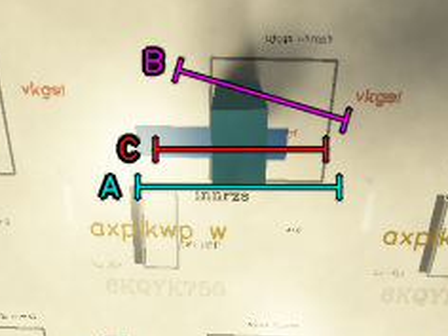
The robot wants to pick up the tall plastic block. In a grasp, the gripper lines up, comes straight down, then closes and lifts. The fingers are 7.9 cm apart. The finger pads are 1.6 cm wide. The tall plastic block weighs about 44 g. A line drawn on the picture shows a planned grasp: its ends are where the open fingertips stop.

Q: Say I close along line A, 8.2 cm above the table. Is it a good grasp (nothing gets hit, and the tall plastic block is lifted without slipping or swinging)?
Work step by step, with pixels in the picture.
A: Open fingertips: (137, 186) and (339, 187)
Way in: clear.
Between the pads: nothing. They close 0.8 cm short of it.
Answer: No.
